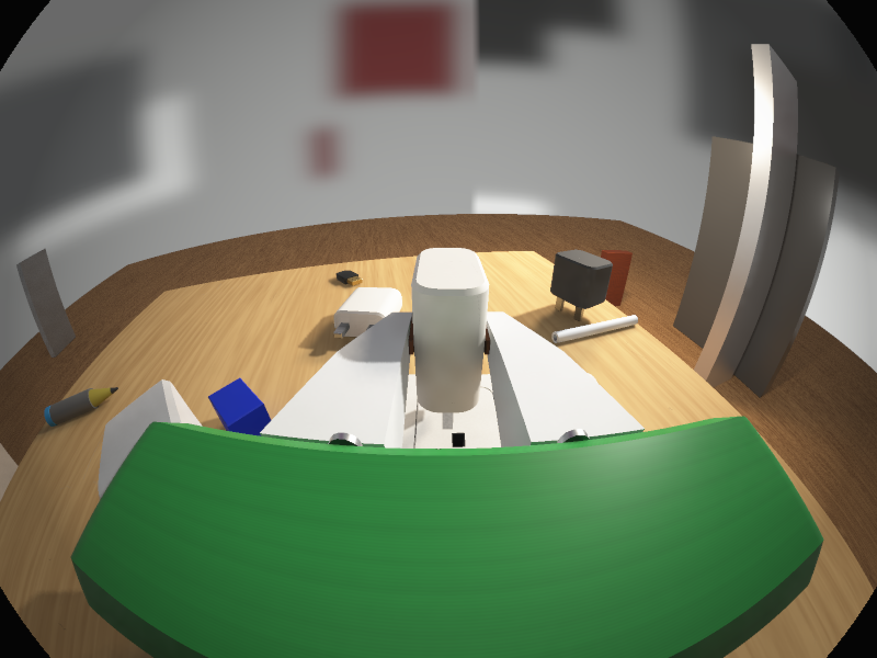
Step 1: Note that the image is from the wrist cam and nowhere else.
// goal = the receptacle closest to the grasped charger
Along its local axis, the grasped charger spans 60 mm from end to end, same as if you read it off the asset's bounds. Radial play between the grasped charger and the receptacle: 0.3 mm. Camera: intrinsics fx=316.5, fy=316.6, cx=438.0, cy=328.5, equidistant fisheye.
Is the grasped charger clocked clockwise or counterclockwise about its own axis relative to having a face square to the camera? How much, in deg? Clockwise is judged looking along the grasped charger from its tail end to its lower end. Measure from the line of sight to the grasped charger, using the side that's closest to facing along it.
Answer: Counterclockwise, 2°
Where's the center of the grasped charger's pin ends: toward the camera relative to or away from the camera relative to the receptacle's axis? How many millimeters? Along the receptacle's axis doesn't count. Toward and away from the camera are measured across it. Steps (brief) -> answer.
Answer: Lower end at (446, 404), receptacle at (457, 420)
Gap along the axis ≈ 8.8 mm
Pushed straight in, it lands at (446, 419)
Its miss has a component of 1.1 px away from the camera
Scale that way ≈ 1.66 px/mm
Offset = 1.1 / 1.66 = 0.7 mm
Answer: Away, 0.7 mm
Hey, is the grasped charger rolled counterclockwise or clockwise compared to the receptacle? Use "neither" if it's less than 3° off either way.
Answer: neither
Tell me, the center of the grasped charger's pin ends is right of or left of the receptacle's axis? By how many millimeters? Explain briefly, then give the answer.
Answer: Lower end at (446, 404), receptacle at (457, 420)
Gap along the axis ≈ 8.8 mm
Pushed straight in, it lands at (446, 419)
Its miss has a component of 10.9 px left
Scale that way ≈ 2.31 px/mm
Offset = 10.9 / 2.31 = 4.7 mm
Answer: Left, 4.7 mm
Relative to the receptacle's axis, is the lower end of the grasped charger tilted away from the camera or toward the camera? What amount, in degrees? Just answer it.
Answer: 0°
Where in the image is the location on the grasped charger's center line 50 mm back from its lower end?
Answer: (448, 293)
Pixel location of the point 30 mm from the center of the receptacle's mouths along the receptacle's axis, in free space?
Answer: (460, 365)
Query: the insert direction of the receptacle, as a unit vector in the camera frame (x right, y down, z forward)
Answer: [0.00, 0.86, 0.51]
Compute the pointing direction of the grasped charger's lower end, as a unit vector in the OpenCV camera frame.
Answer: [0.00, 0.86, 0.51]
